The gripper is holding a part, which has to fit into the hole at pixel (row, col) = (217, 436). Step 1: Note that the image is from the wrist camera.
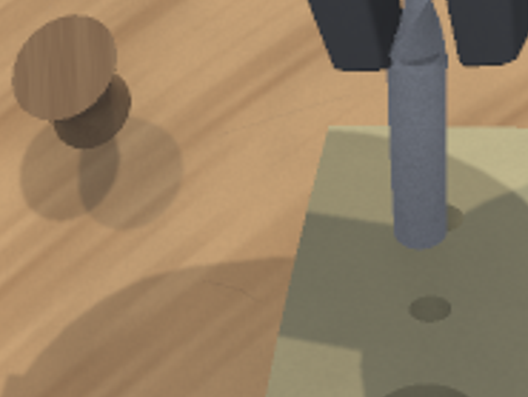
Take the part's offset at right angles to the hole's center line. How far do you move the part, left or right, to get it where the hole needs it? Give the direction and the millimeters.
2.2 mm right
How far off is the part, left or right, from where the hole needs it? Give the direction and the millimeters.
2.2 mm left
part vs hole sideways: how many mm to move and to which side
2.2 mm, right
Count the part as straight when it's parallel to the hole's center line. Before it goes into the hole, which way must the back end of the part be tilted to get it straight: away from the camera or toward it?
The back end must be tilted 10° away from the camera.
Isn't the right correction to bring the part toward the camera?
No
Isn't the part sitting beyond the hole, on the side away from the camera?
No
